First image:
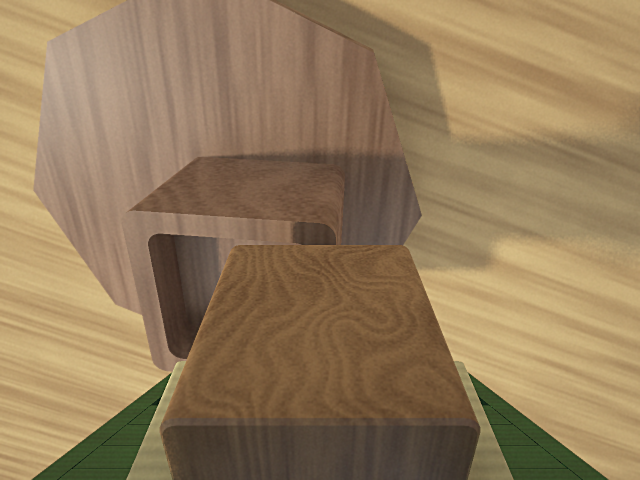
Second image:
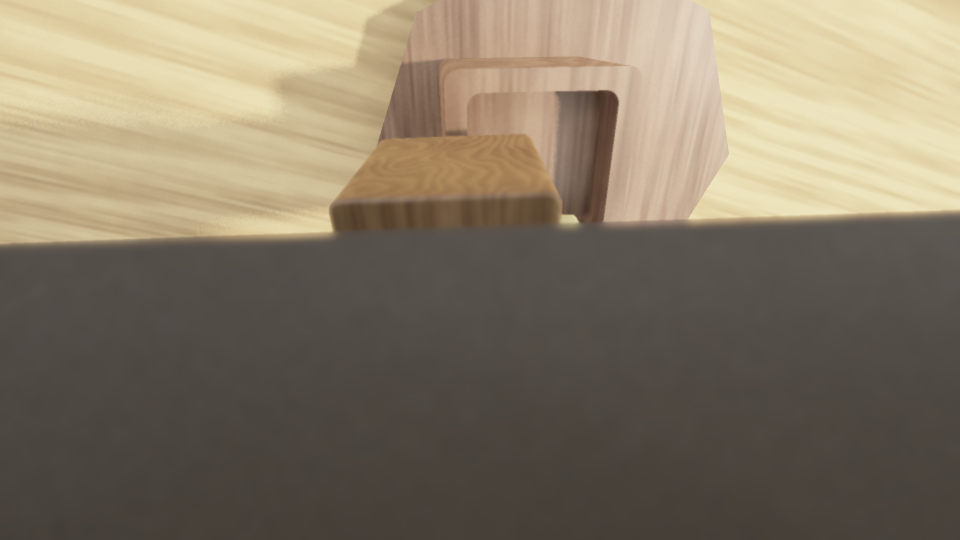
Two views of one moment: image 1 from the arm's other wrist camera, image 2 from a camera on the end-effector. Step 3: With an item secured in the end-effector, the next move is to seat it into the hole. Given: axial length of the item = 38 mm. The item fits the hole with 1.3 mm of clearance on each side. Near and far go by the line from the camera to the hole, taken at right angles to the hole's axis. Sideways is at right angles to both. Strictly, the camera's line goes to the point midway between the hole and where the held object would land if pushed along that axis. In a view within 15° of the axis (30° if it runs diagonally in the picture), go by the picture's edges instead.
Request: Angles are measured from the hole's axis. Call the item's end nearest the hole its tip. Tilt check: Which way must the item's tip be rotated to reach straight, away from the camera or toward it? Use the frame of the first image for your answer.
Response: The tip must be rotated 2° toward the camera.
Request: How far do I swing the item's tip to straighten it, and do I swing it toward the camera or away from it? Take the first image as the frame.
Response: 2°, toward the camera
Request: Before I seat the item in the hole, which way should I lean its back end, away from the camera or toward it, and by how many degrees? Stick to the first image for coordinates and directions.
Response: Away from the camera, by 2 degrees.
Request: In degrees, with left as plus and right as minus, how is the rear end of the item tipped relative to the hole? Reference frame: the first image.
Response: -5°
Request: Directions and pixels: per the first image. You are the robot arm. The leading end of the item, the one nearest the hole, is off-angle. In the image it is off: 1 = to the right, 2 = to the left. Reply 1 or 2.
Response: 2
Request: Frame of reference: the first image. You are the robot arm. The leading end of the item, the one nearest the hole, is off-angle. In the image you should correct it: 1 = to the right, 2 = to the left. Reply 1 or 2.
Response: 1
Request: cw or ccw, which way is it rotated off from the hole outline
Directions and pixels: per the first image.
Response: ccw
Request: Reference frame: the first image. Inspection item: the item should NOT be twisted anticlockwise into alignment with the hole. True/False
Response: True
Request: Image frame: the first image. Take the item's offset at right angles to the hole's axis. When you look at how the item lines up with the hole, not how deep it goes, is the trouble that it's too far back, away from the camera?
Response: No
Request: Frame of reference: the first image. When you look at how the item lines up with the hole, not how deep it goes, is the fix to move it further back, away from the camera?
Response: Yes
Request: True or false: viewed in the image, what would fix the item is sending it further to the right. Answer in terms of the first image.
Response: False
